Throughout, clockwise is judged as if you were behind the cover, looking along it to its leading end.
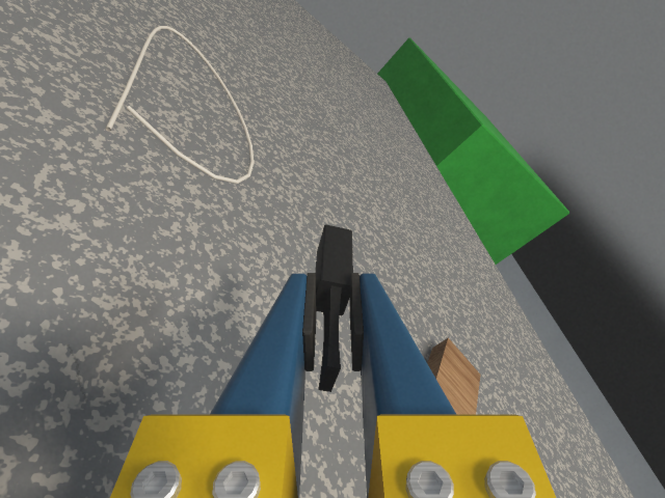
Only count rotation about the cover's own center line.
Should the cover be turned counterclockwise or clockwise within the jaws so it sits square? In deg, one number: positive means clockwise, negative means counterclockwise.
-14
